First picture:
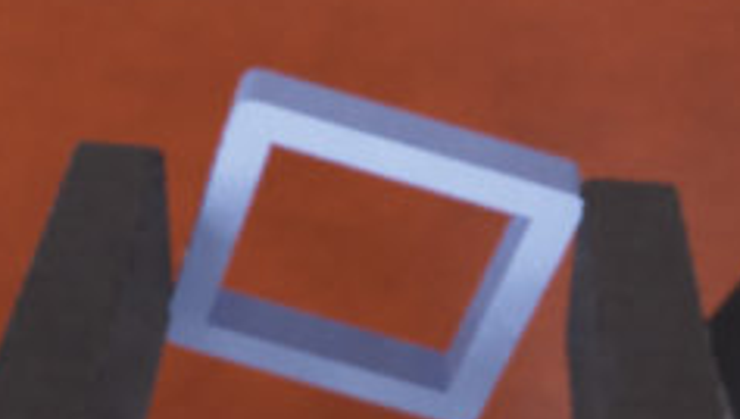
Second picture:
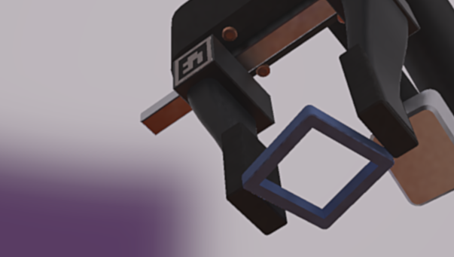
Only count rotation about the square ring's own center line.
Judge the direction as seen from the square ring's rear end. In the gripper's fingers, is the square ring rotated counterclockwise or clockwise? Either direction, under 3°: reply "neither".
clockwise
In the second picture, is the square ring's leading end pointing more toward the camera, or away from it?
toward
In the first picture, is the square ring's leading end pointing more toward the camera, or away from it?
away
